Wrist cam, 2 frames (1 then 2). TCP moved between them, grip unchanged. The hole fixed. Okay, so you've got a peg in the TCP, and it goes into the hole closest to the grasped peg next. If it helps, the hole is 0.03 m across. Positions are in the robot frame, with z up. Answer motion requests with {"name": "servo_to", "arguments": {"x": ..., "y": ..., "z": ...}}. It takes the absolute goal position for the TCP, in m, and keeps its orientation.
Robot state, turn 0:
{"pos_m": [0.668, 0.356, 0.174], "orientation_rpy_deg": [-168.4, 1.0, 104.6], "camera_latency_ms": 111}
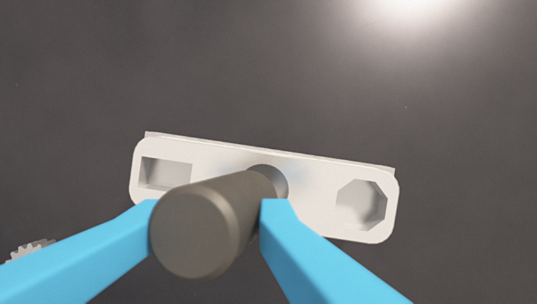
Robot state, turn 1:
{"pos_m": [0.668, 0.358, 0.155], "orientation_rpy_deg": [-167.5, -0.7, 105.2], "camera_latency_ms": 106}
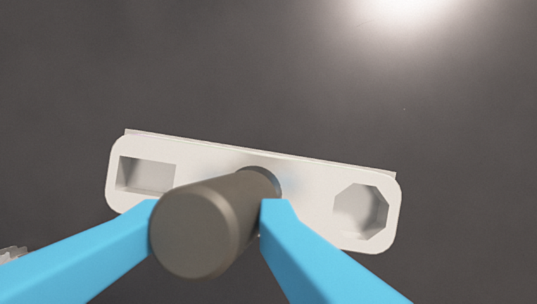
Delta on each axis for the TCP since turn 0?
[0.000, 0.002, -0.019]
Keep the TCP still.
{"name": "servo_to", "arguments": {"x": 0.668, "y": 0.358, "z": 0.155}}
